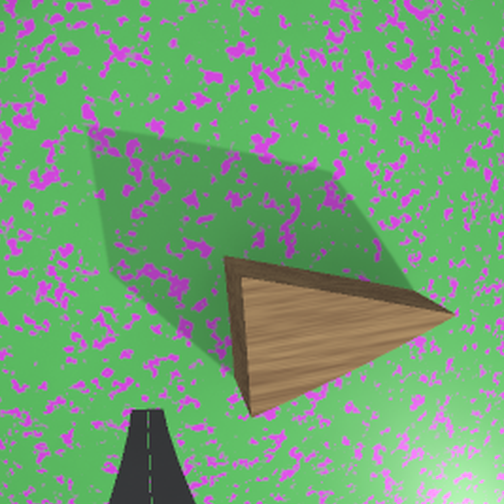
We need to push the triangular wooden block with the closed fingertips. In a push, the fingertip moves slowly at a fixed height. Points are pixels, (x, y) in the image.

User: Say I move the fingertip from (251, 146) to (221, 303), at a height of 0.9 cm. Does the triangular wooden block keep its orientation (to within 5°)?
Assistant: No.
